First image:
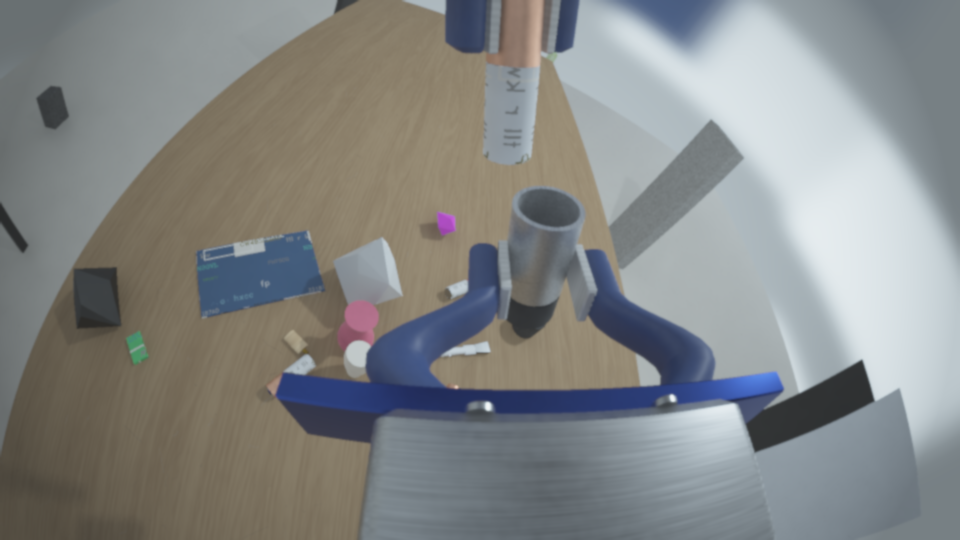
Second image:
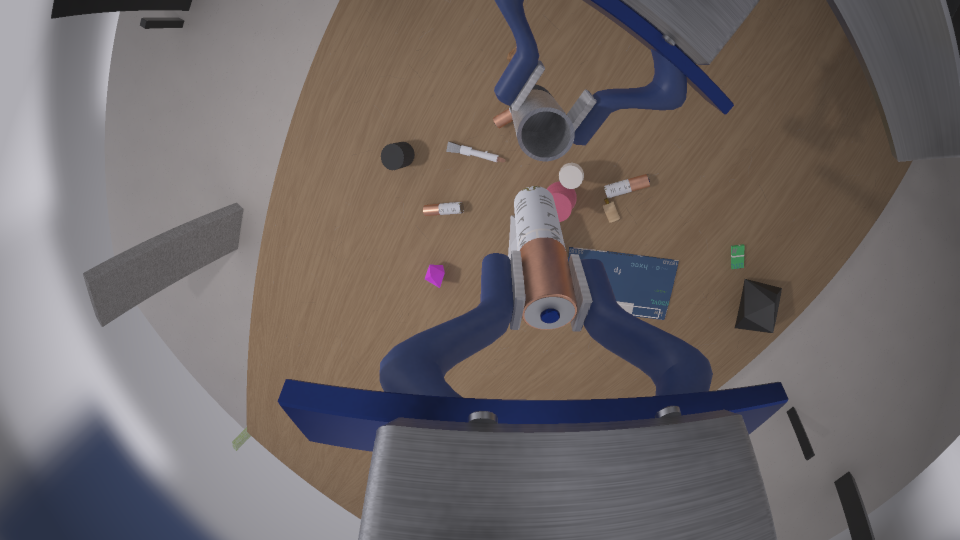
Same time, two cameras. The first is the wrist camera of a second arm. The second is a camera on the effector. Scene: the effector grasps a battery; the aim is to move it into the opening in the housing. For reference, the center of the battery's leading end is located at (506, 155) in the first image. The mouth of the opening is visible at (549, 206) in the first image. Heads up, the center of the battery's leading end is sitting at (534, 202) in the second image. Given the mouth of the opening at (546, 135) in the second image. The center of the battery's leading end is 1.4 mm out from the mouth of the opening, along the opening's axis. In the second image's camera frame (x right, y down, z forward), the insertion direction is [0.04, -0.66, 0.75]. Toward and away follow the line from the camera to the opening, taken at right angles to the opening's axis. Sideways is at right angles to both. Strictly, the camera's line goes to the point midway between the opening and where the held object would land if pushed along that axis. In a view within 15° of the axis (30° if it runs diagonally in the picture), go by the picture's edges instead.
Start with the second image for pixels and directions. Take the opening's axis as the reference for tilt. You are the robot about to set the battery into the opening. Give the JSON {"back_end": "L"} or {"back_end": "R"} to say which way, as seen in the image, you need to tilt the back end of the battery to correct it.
{"back_end": "R"}
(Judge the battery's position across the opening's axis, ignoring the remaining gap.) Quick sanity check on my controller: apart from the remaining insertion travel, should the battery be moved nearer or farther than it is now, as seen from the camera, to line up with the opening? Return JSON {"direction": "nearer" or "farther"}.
{"direction": "nearer"}
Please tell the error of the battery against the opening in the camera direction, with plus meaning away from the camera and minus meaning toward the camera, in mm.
+22.6 mm
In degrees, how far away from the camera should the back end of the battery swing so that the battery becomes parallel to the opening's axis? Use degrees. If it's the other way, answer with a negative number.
-3
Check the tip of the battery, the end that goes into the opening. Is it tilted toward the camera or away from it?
Toward the camera
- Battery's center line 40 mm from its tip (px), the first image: (515, 21)
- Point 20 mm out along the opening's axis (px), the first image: (563, 135)
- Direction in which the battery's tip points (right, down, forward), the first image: [-0.01, 0.71, 0.70]
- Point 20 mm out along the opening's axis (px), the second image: (556, 158)
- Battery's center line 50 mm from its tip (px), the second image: (549, 314)
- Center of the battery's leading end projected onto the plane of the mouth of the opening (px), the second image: (533, 200)
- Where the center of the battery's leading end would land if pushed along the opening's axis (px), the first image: (506, 159)
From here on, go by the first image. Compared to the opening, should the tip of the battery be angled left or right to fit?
Left.
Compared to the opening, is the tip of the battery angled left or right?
Right.
